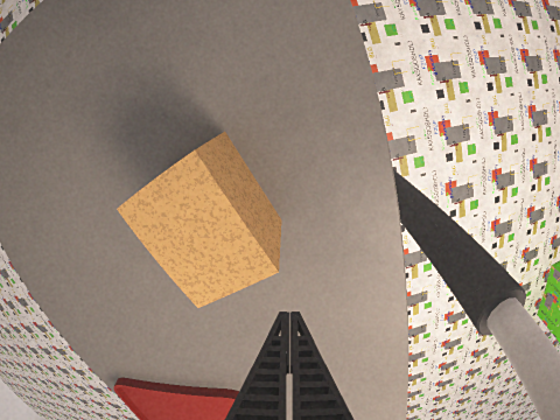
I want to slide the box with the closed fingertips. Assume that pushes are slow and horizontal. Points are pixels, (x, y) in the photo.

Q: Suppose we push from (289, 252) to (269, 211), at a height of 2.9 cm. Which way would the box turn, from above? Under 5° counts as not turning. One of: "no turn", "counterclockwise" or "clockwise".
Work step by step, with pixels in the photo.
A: In the photo, it goes mostly up.
The center of mass is at (209, 215). Projected to the push's height, it's at (213, 208).
The push's line passes right of the center of mass.
Pushing up, right of the center of mass, turns it counterclockwise.
Answer: counterclockwise
